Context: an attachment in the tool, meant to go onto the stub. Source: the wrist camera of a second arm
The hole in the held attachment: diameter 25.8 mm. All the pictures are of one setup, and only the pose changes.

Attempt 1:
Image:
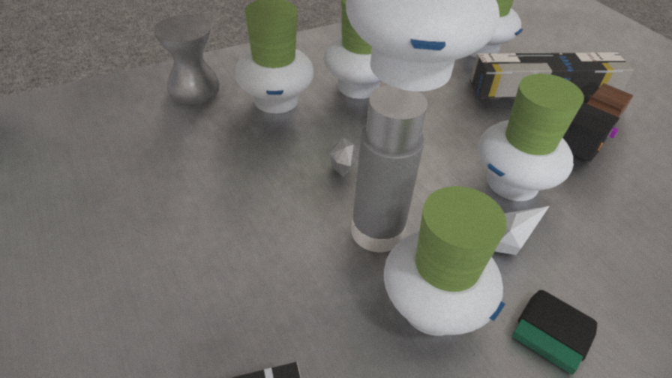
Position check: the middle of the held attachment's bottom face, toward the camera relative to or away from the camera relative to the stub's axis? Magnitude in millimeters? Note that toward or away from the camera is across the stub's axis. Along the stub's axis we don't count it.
toward, 6.3 mm
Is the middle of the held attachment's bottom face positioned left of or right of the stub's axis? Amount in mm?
right, 2.6 mm

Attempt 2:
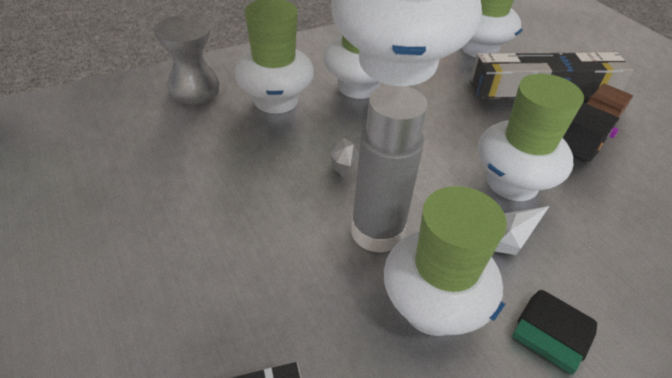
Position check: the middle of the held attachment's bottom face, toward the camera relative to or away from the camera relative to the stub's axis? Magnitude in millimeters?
away, 0.1 mm
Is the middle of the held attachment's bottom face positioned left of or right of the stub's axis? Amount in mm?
left, 2.7 mm

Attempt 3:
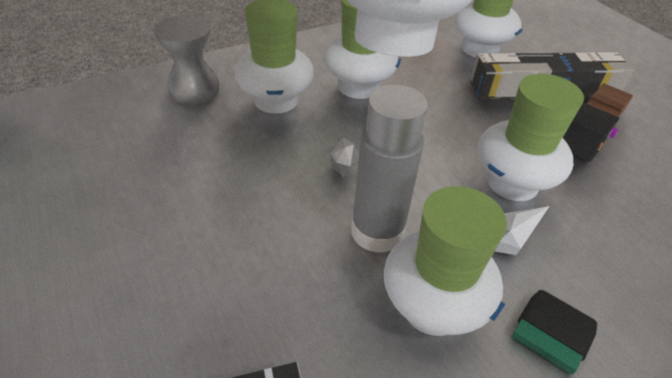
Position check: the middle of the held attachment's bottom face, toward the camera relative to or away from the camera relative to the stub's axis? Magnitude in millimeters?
away, 4.8 mm
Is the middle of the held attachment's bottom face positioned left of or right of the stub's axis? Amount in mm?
left, 5.6 mm

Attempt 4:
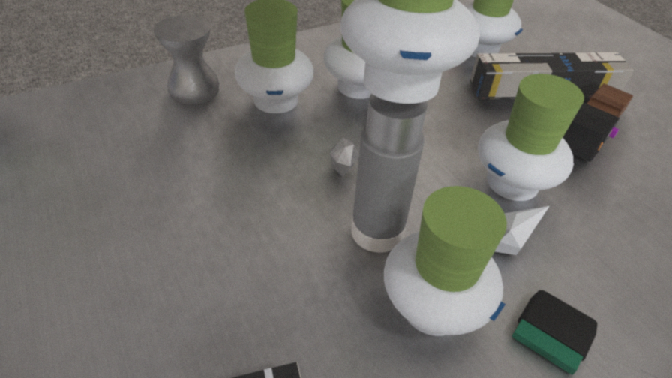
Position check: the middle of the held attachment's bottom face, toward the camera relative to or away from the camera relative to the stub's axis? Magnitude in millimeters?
away, 2.3 mm

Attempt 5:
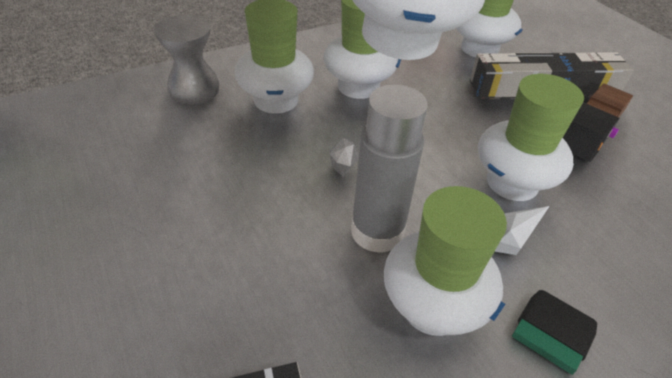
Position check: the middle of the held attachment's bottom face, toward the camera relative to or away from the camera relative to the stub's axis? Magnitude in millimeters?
away, 11.2 mm
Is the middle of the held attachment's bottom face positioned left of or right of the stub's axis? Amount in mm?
left, 3.5 mm

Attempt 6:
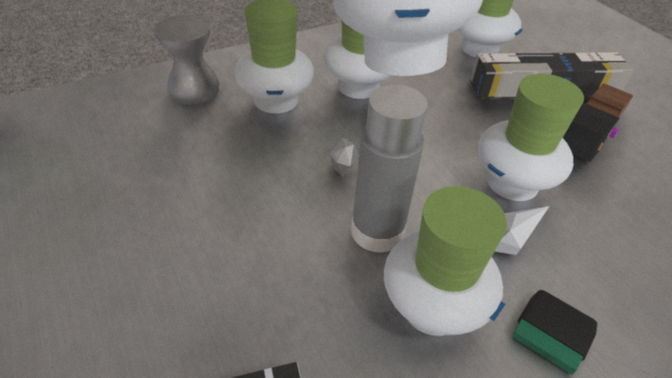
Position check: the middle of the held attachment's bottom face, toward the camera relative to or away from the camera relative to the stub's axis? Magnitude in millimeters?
toward, 3.3 mm

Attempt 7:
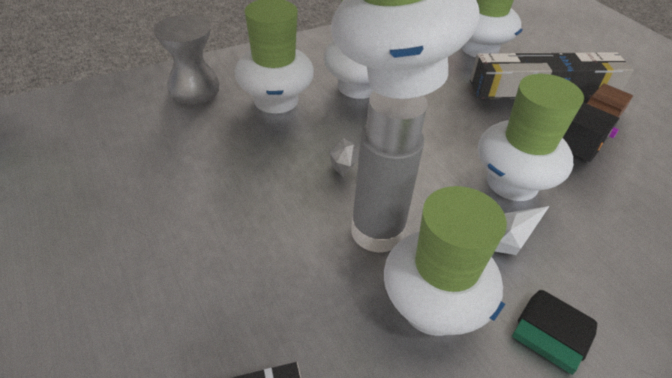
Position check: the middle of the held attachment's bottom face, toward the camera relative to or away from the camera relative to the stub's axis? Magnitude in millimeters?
toward, 3.6 mm
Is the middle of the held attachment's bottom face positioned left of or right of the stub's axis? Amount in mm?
right, 2.2 mm

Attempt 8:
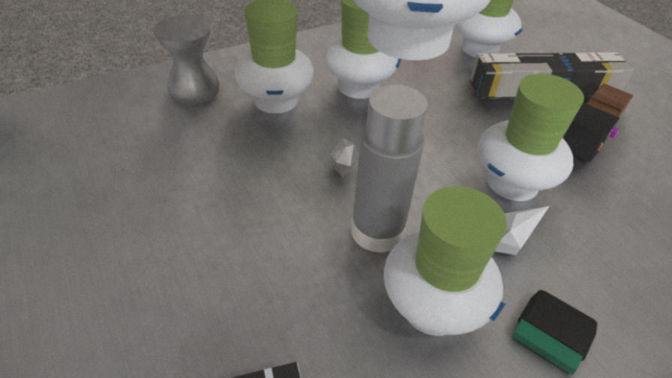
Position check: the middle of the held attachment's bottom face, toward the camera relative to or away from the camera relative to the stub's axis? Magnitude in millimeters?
0.0 mm
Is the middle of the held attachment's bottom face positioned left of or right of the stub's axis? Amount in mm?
0.0 mm
